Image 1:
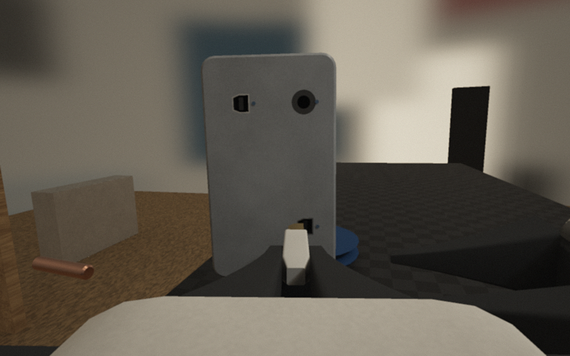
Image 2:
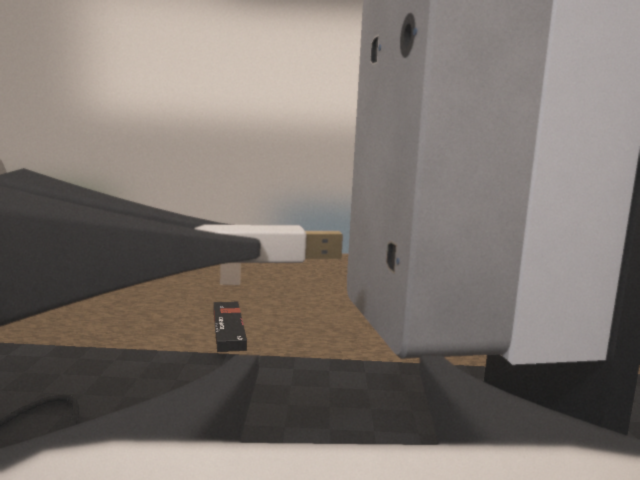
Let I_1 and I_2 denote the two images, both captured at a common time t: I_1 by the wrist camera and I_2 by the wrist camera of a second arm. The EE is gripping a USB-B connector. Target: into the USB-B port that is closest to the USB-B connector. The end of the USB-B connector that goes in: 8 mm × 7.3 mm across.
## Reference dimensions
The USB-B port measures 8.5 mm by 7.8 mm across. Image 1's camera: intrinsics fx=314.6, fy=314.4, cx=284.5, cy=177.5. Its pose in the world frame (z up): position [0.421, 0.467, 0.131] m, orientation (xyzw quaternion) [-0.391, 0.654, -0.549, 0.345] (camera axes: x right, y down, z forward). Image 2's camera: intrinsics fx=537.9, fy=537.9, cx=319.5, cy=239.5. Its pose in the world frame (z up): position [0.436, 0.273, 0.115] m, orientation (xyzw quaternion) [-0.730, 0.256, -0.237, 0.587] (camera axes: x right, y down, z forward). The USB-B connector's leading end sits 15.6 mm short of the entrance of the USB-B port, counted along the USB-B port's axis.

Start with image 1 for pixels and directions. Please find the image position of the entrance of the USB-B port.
[305, 226]
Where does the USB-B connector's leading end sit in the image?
[295, 231]
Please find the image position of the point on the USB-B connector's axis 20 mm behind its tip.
[295, 246]
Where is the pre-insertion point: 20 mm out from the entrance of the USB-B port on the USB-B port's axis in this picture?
[306, 239]
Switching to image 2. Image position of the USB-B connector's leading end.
[339, 244]
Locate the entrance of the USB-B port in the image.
[391, 255]
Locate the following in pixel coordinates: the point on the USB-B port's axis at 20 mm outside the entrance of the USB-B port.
[329, 256]
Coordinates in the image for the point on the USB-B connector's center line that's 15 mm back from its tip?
[293, 243]
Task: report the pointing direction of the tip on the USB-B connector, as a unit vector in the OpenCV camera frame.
[0.98, 0.00, 0.21]
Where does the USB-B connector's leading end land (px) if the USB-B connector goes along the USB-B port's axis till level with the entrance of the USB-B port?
[386, 244]
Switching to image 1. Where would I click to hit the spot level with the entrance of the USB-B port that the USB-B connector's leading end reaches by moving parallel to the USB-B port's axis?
[295, 221]
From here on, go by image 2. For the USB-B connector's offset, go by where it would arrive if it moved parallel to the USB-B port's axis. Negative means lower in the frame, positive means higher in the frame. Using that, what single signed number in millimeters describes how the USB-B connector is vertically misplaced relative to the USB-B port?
+3.8 mm
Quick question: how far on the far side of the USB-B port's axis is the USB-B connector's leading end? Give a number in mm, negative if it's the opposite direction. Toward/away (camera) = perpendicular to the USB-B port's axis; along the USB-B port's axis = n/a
4.3
